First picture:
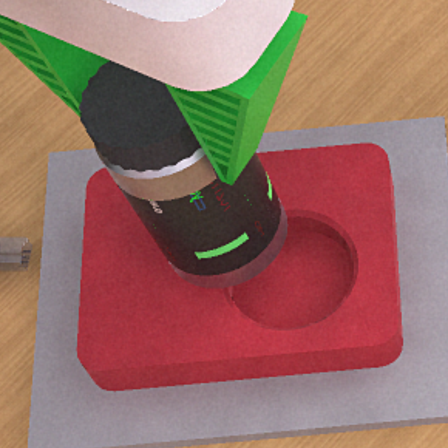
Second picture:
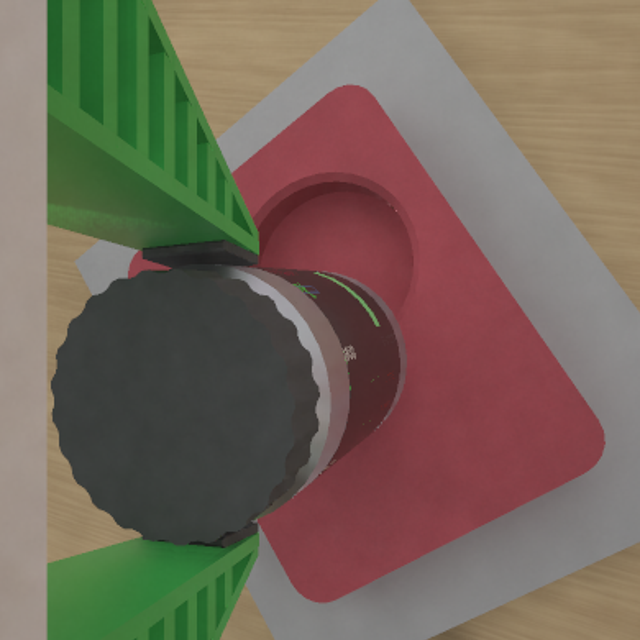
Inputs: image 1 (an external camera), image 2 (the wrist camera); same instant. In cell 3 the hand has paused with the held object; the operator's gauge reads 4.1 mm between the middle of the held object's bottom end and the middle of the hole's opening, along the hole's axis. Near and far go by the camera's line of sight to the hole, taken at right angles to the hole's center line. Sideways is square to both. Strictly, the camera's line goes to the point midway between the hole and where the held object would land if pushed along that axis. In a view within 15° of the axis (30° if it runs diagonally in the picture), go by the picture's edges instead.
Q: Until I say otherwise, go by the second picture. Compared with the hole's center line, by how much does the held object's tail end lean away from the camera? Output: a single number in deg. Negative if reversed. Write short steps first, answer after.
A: Leading end at [319, 360]
50 mm back along its center line: [244, 384]
If it were straight, that would be at [243, 350]
The difference has a component of 11.5 px towards the camera
At about 4.59 px/mm, that's 11.5 / 4.59 = 2.5 mm
Its tail end leans asin(2.5 / 50) = 3° that way, so its leading end points away from the camera
=> -3

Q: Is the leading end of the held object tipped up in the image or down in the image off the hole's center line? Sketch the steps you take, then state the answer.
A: Leading end at [319, 360]
50 mm back along its center line: [244, 384]
If it were straight, that would be at [243, 350]
The difference has a component of 32.0 px down in the image
At about 4.95 px/mm, that's 32.0 / 4.95 = 6.5 mm
Its tail end leans asin(6.5 / 50) = 7° that way, so its leading end points up in the image
=> up

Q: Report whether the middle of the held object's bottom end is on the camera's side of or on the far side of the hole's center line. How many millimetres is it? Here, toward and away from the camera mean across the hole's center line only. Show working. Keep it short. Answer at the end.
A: The second picture: leading end at [319, 360], hole at [322, 268]
The first picture: leading end at [228, 238], hole at [289, 268]
Let g be the gap along the axis, d the offset away from the second picture's camera, and s the offset downward in the second picture
s ≈ 23.6 mm
In the second picture it looks -11.2 mm out along the axis: 0.34 g + 0.92 d - 0.17 s = -11.2
In the first picture it looks 17.8 mm out along the axis: 0.52 g + 0.32 d + 0.79 s = 17.8
Solving: g = 4.1 mm, d = -9.3 mm
=> camera's side, 9.3 mm
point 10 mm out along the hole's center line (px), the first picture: [284, 255]
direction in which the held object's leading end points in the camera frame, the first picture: [0.17, 0.49, 0.86]
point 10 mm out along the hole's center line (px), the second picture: [311, 261]
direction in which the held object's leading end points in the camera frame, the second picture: [0.42, -0.14, 0.90]
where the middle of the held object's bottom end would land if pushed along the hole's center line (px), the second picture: [323, 361]
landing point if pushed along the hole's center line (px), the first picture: [231, 243]

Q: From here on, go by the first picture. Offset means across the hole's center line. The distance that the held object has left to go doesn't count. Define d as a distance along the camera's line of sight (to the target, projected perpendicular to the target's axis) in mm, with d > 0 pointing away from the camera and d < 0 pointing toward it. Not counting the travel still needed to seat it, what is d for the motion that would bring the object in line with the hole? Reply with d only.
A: -18.9

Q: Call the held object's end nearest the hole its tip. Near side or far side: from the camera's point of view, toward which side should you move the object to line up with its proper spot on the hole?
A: Near side
